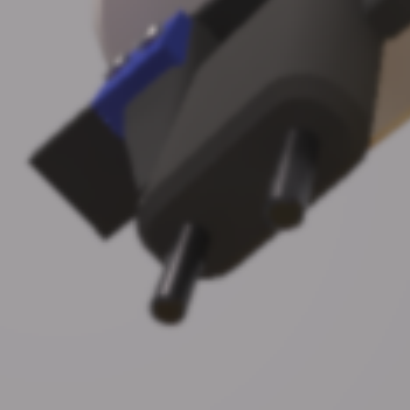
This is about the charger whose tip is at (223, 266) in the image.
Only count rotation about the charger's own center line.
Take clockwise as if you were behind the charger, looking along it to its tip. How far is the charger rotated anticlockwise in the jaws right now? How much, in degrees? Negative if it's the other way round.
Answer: -4.1
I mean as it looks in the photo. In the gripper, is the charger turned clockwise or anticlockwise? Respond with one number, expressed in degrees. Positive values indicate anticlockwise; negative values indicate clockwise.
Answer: 4.1
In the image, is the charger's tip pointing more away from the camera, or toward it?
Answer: toward
